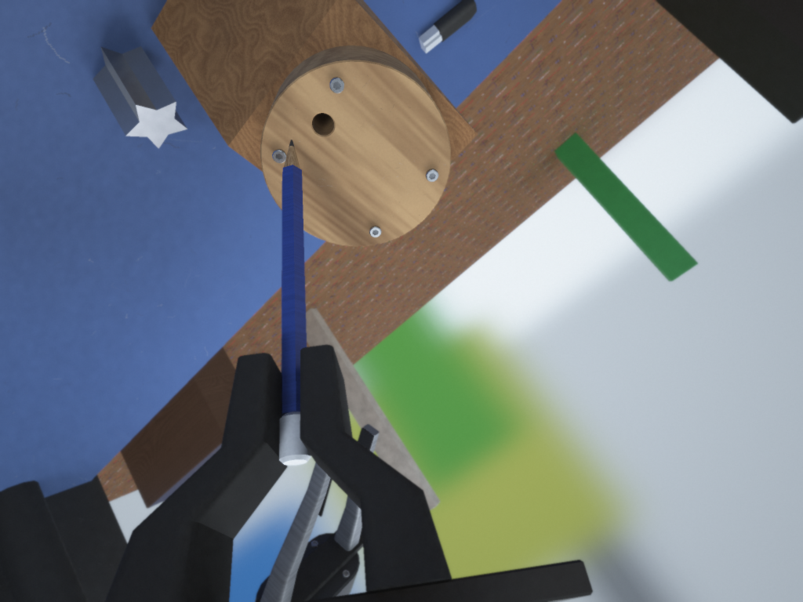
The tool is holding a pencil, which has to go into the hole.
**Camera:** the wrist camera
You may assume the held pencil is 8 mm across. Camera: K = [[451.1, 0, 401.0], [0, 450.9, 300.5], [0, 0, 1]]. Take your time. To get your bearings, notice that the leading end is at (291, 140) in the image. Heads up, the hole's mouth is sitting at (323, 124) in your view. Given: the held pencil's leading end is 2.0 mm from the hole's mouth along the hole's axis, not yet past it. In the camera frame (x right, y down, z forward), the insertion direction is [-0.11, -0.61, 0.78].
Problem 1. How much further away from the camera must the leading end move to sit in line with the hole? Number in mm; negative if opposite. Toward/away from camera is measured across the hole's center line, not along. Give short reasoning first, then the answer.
Leading end at (291, 140), hole at (323, 124)
Gap along the axis ≈ 2.0 mm
Pushed straight in, it lands at (292, 138)
Its miss has a component of 21.6 px further from the camera
Scale that way ≈ 2.52 px/mm
Offset = 21.6 / 2.52 = 8.6 mm
So: -8.6
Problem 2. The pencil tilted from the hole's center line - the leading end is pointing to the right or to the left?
left
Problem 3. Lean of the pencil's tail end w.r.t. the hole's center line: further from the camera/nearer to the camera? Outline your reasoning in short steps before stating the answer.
If it were straight, the pencil would be seen about 19° from end-on
It's seen about 39° from end-on
Its tail end leans 39 - 19 = 20° further from the camera, so its leading end points nearer to the camera
So: further
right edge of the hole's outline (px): (333, 127)
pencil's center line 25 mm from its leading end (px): (292, 186)
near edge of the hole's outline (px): (325, 113)
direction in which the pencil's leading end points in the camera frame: [-0.13, -0.85, 0.51]
